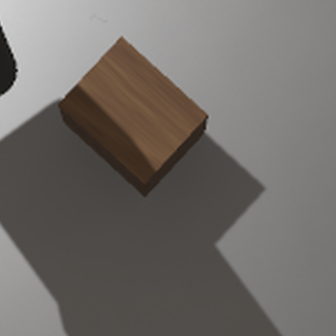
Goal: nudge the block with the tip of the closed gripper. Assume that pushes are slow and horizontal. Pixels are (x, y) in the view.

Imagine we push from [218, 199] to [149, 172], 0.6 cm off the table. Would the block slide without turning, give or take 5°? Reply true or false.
false
